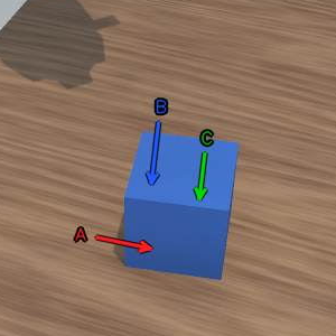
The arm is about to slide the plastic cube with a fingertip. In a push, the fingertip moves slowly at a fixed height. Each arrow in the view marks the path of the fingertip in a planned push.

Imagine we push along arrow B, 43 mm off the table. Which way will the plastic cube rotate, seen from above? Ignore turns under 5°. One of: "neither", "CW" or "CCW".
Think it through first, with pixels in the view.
The push goes from (158, 122) to (151, 182).
In the view, it goes mostly down.
The center of mass is at (181, 205). Projected to the push's height, it's at (182, 183).
The push's line passes left of the center of mass.
Pushing down, left of the center of mass, turns it counterclockwise.
Answer: CCW
